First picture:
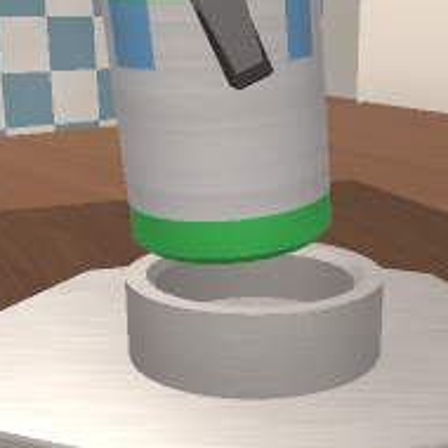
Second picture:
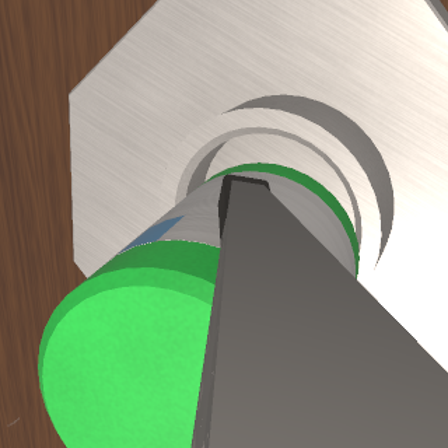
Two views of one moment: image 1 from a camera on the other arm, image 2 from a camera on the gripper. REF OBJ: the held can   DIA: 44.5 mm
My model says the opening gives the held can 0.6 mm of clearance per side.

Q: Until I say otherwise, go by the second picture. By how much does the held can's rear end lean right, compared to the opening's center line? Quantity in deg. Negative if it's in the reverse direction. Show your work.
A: Leading end at (266, 251)
50 mm back along its center line: (197, 355)
If it were straight, that would be at (172, 357)
The difference has a component of 25.9 px right
At about 5.34 px/mm, that's 25.9 / 5.34 = 4.9 mm
Its rear end leans asin(4.9 / 50) = 6° that way, so its leading end points left
=> +6
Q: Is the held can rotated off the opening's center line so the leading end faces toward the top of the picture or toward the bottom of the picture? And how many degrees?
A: Down, 2 degrees
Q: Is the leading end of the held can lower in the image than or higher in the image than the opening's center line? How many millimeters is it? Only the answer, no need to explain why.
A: Lower, 3.0 mm
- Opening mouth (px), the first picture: (256, 271)
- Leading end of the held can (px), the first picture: (234, 232)
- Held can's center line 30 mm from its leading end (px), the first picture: (221, 99)
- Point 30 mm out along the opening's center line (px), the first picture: (255, 140)
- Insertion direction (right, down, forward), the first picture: [-0.03, 0.94, 0.34]
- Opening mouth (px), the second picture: (263, 224)
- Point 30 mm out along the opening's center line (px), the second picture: (216, 272)
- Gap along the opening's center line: 8.8 mm
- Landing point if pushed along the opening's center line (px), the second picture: (278, 238)
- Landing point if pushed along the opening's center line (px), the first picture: (234, 270)
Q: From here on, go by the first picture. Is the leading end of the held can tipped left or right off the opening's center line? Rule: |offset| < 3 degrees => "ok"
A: Right
